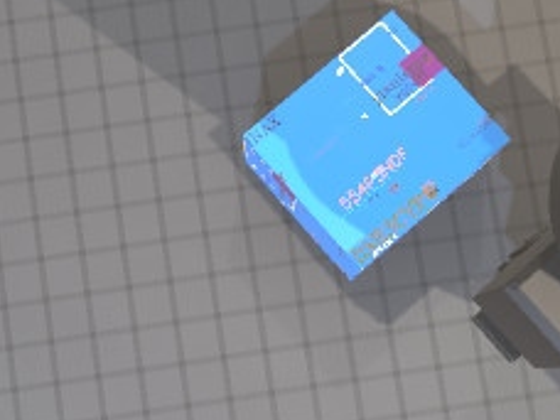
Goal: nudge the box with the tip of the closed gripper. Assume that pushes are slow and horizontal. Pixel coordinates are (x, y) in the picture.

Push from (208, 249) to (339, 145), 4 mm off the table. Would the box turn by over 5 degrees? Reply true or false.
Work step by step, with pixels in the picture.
In the picture, it goes mostly right.
The center of mass is at (370, 151). Projected to the push's height, it's at (366, 160).
The push's line passes above the center of mass.
Pushing right, above the center of mass, turns it clockwise.
Answer: true
